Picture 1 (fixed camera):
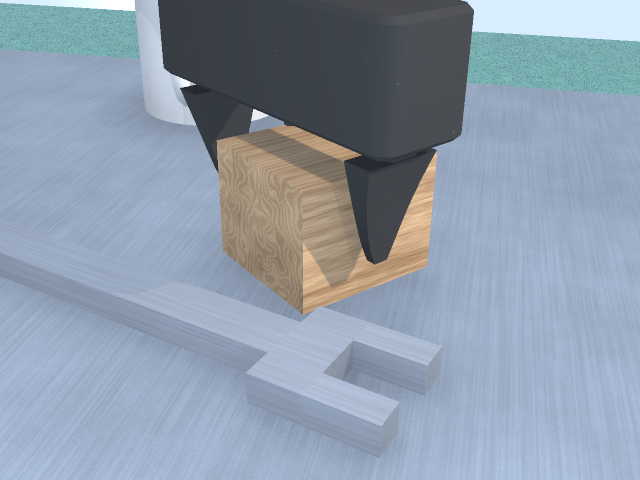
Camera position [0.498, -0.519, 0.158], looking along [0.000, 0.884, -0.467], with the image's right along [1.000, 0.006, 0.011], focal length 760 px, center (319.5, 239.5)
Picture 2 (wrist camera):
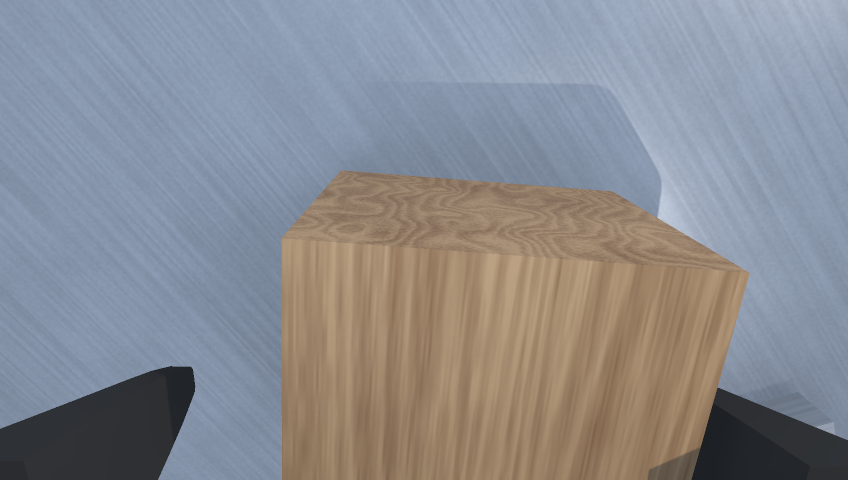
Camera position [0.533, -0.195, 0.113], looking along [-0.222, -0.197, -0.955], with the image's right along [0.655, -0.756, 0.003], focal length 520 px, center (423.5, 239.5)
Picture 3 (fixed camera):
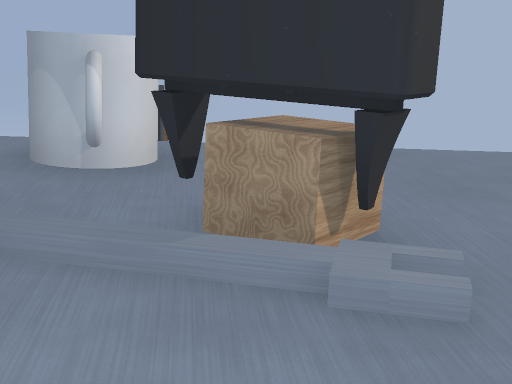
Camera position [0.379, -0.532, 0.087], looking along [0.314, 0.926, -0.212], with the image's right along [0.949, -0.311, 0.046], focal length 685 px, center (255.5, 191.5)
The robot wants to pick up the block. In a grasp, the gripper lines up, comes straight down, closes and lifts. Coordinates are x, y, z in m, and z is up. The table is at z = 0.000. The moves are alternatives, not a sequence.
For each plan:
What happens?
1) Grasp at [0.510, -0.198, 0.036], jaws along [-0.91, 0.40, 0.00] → It slips out as the fingers close.
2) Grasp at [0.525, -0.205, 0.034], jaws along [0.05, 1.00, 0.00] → A finger hits the block on the way in.
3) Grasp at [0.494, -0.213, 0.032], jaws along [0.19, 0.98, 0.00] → A finger hits the block on the way in.
